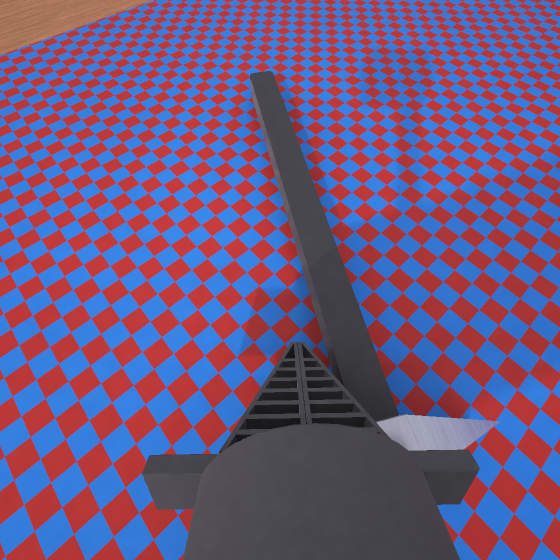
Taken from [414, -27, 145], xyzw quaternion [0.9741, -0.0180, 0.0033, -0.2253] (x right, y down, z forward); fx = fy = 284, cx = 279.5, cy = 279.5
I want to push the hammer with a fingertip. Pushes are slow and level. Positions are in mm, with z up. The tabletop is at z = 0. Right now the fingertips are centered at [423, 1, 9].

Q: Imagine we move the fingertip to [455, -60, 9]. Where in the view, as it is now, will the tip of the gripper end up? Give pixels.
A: [391, 509]

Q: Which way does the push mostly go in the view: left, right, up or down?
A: down

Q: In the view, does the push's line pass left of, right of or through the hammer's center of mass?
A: Left of it

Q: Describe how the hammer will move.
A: It slides, and turns counterclockwise by about 20° (seen from above).
